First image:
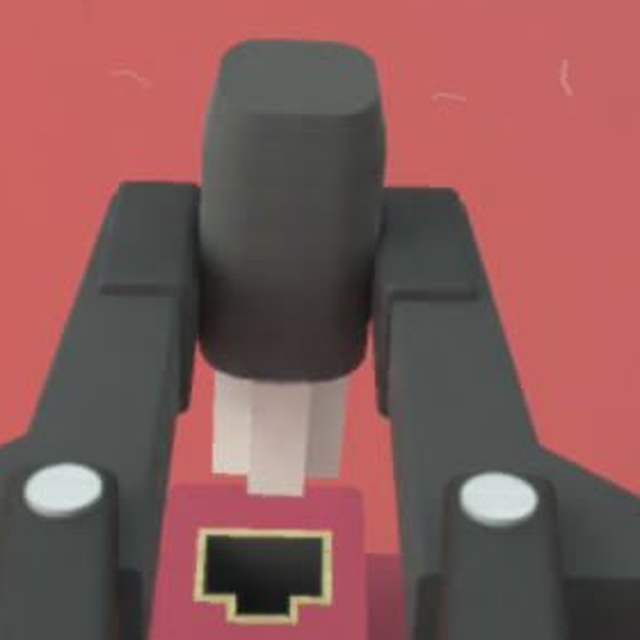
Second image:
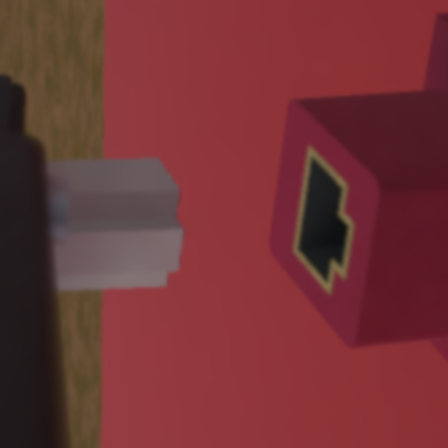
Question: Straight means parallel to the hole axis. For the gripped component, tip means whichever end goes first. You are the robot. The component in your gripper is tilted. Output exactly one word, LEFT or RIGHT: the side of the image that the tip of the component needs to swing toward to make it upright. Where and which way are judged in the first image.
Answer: RIGHT
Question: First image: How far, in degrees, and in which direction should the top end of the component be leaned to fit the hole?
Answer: 1.6° to the left
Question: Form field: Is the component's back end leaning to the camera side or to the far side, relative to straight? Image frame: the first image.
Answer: The back end leans 2.3° to the far side.
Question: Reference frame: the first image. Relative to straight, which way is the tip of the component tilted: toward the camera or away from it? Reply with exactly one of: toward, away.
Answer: toward
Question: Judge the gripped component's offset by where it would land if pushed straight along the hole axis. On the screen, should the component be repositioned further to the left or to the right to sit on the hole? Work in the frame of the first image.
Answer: It should be repositioned further to the left.
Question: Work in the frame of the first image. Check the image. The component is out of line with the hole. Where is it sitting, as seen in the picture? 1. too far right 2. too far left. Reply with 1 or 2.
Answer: 1
